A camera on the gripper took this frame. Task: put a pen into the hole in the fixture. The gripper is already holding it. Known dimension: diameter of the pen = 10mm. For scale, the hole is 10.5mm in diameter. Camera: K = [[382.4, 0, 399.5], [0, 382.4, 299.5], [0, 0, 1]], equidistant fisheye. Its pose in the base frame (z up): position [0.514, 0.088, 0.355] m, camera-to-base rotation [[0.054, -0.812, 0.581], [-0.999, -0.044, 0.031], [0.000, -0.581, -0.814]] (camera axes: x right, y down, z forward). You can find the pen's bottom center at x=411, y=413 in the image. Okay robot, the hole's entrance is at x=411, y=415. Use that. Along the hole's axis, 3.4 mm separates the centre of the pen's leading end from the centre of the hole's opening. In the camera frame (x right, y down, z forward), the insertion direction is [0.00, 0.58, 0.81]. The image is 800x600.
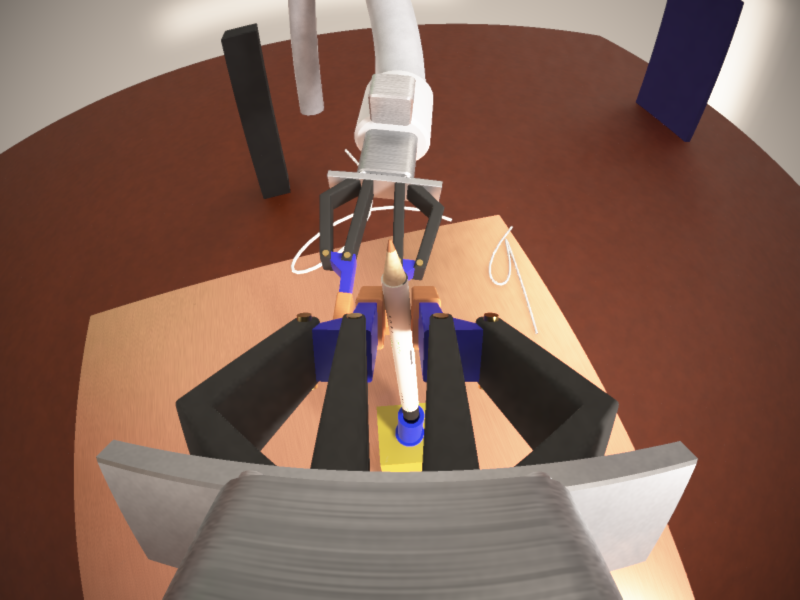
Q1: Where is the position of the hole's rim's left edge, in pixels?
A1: x=402, y=414
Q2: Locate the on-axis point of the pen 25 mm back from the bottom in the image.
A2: x=408, y=394
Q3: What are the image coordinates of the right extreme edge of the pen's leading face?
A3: x=417, y=413
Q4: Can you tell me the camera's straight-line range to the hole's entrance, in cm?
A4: 24.0 cm
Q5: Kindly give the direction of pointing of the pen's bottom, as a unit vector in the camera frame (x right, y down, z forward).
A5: [0.08, 0.67, 0.74]
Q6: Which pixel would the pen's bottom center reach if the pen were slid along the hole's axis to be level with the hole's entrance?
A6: x=410, y=415
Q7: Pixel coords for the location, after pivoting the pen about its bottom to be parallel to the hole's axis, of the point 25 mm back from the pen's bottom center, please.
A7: x=412, y=399
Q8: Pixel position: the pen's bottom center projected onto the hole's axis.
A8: x=411, y=413
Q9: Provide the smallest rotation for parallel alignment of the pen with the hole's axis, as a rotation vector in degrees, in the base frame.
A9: [5, -6, 0]
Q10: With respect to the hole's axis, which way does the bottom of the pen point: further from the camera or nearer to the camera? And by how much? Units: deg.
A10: 6° nearer
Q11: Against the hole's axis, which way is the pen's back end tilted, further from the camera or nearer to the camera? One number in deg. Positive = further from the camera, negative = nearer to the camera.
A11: 6
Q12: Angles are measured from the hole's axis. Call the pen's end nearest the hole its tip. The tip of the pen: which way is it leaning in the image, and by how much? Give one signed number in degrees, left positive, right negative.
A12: -5°
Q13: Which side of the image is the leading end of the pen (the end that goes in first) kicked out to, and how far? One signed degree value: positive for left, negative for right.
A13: -5°
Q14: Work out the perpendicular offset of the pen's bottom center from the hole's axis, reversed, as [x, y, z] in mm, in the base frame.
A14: [-0.1, -0.2, 0.0]
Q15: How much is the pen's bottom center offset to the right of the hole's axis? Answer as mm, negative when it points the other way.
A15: 0
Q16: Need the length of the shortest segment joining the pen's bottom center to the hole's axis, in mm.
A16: 0
